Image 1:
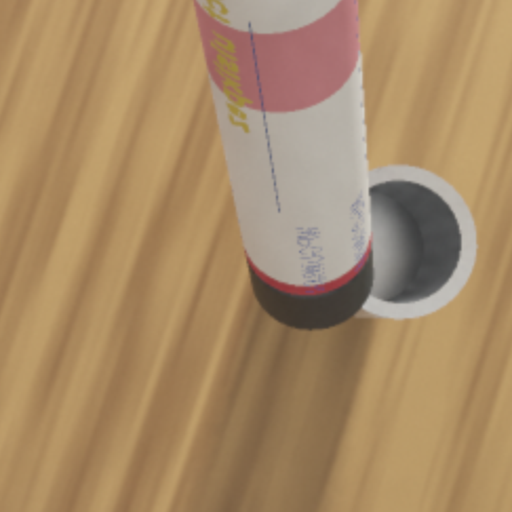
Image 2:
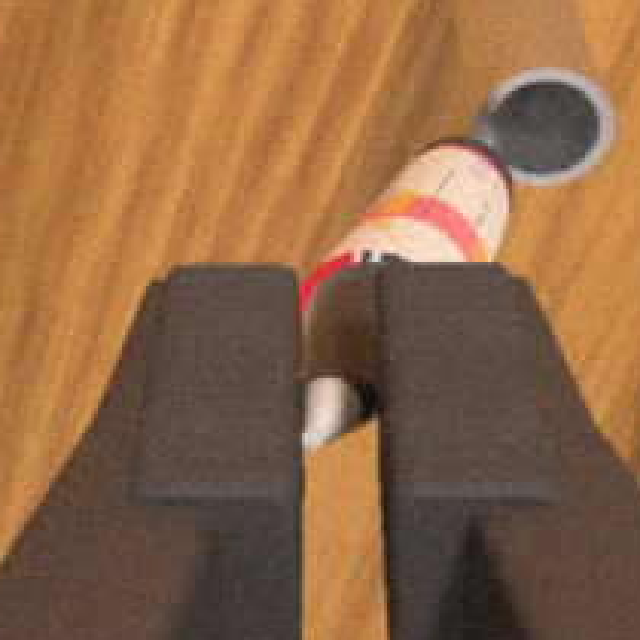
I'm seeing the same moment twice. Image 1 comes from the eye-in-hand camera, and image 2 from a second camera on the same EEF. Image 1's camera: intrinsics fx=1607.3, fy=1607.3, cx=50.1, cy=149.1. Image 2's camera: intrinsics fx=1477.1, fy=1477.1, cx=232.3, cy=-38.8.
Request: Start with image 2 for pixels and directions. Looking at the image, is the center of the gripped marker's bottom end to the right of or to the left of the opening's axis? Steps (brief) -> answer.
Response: Leading end at [460, 188], opening at [544, 128]
Gap along the axis ≈ 8.2 mm
Pushed straight in, it lands at [455, 157]
Its miss has a component of 92.9 px left
Scale that way ≈ 6.75 px/mm
Offset = 92.9 / 6.75 = 13.8 mm
So: left

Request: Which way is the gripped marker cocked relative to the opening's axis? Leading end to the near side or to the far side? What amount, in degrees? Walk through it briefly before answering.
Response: Leading end at [460, 188]
50 mm back along its center line: [418, 259]
If it were straight, that would be at [499, 439]
The difference has a component of 156.7 px to the near side
At about 6.85 px/mm, that's 156.7 / 6.85 = 22.9 mm
Its tail end leans asin(22.9 / 50) = 27° that way, so its leading end points to the far side
So: far side, 27°

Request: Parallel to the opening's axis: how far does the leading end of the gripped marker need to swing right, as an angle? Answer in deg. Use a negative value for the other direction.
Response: -5

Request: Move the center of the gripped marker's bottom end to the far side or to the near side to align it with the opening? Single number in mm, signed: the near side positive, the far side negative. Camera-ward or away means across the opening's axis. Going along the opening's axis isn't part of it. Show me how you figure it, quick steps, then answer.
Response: Leading end at [460, 188], opening at [544, 128]
Gap along the axis ≈ 8.2 mm
Pushed straight in, it lands at [455, 157]
Its miss has a component of 12.2 px to the far side
Scale that way ≈ 5.6 px/mm
Offset = 12.2 / 5.6 = 2.2 mm
So: 2.2

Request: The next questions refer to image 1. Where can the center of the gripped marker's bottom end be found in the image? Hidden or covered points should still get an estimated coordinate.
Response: [312, 278]

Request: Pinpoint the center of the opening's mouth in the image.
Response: [399, 241]

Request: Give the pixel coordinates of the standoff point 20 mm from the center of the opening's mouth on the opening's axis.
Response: [433, 235]

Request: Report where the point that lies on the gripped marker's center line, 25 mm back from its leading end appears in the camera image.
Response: [299, 182]

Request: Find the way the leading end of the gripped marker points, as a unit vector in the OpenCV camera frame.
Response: [0.19, 0.51, 0.84]

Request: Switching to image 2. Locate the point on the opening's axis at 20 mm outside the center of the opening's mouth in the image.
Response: [564, 208]

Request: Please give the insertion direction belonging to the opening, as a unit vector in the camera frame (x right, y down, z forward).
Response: [0.05, -0.44, 0.89]

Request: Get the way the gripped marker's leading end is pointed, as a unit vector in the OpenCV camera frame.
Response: [0.24, -0.01, 0.97]

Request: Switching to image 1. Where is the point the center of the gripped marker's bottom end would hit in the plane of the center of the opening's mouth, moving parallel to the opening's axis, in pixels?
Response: [303, 278]

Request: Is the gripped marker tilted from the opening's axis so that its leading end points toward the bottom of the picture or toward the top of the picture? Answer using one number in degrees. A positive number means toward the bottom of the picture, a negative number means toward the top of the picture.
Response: 25

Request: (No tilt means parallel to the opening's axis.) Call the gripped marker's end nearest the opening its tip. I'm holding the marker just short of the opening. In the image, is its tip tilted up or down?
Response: Down
